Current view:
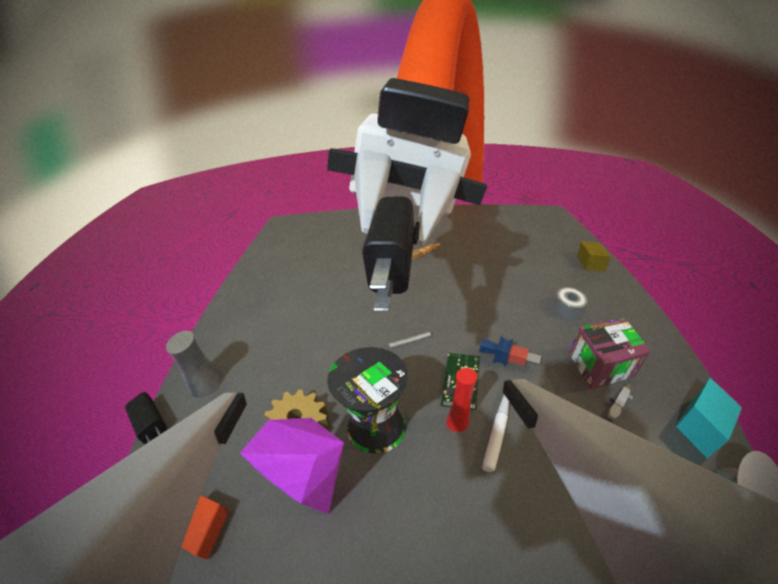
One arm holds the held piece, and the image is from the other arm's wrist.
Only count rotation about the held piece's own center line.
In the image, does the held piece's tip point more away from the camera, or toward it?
Toward
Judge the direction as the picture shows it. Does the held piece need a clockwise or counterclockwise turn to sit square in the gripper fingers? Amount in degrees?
Clockwise, 15.5 degrees
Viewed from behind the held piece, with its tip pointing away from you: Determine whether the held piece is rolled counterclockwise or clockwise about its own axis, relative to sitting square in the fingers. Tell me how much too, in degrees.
Clockwise, 15.5 degrees
